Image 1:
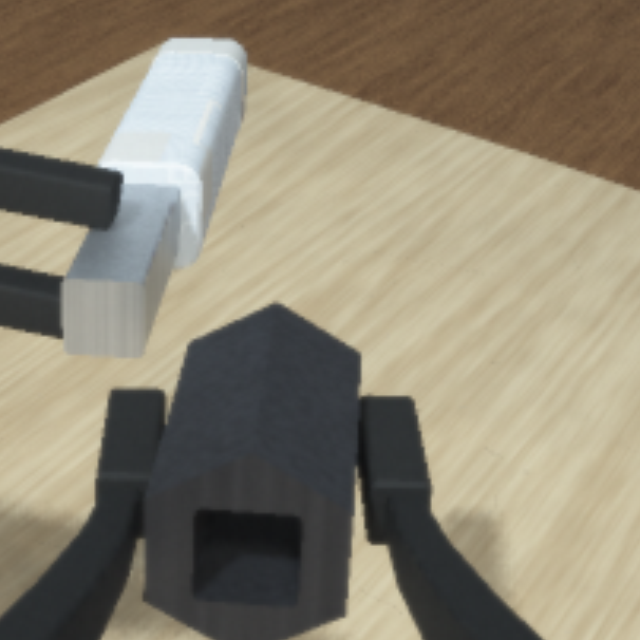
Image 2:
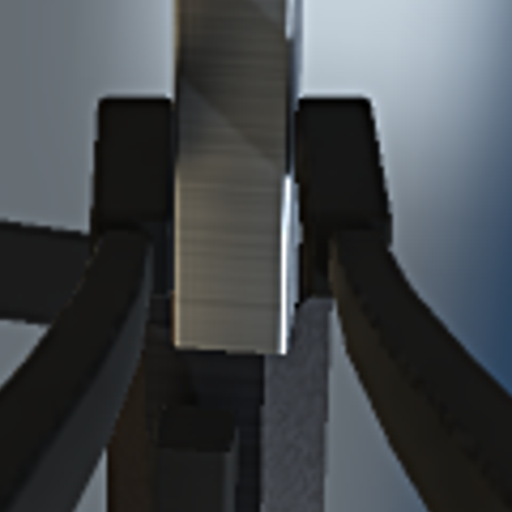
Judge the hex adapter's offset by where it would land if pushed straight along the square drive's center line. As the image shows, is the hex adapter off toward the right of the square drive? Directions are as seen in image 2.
No
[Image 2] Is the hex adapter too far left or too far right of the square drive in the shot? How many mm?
Left, 1.7 mm
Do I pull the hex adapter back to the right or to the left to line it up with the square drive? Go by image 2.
right
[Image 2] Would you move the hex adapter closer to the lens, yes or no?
Yes
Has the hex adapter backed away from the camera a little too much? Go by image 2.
Yes
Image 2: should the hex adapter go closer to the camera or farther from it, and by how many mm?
closer to the camera, 20.7 mm
